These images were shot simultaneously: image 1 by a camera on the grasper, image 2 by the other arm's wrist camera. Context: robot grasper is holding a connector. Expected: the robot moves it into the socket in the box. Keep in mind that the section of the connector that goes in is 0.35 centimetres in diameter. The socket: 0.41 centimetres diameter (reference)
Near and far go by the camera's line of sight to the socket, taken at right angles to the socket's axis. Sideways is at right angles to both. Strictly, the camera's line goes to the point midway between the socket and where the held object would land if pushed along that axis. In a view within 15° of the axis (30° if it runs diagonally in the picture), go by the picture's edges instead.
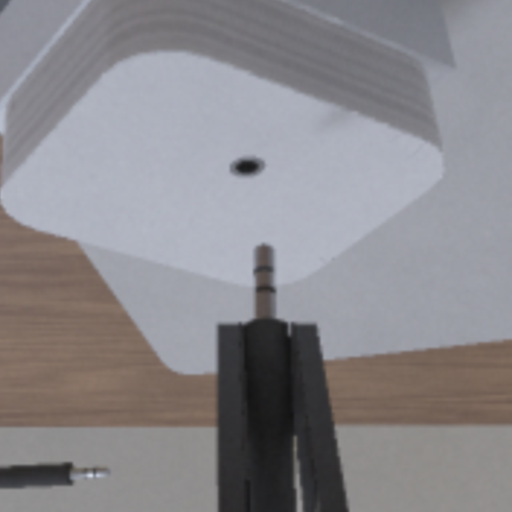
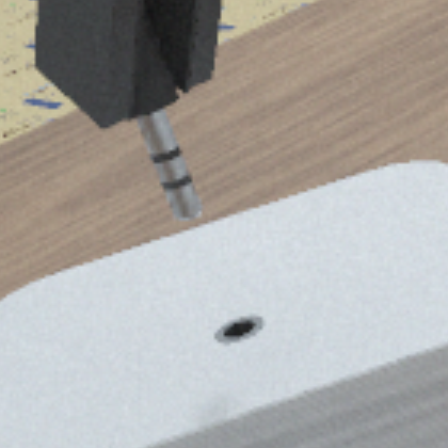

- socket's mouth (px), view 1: (247, 166)
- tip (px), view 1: (263, 246)
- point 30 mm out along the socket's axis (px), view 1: (262, 323)
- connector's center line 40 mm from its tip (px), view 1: (270, 495)
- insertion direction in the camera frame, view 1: [-0.06, -0.79, 0.61]
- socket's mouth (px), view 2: (239, 329)
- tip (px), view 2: (190, 216)
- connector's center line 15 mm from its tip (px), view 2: (144, 98)
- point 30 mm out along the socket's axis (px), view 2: (150, 111)
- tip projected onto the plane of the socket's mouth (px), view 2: (239, 337)
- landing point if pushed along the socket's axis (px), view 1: (255, 161)

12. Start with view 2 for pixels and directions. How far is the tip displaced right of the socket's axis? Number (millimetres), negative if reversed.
-0.4

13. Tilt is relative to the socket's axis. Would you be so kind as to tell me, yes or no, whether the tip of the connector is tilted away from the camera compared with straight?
No

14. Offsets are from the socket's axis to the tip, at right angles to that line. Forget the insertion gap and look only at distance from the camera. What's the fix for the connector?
Move it away from the camera.

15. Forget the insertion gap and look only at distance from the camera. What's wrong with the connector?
Too close to the camera.
